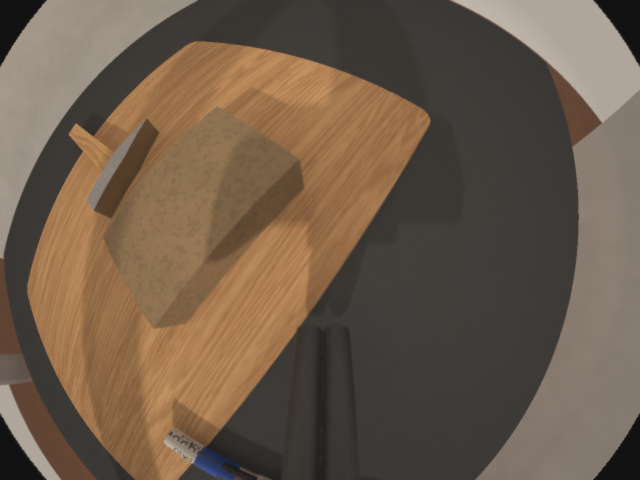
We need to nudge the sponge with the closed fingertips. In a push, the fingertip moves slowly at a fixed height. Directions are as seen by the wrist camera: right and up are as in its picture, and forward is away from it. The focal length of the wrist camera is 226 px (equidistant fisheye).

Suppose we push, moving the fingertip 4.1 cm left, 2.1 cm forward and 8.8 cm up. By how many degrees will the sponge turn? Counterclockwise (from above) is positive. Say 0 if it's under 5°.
34

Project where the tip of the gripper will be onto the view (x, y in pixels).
[247, 157]

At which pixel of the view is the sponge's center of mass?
[192, 211]
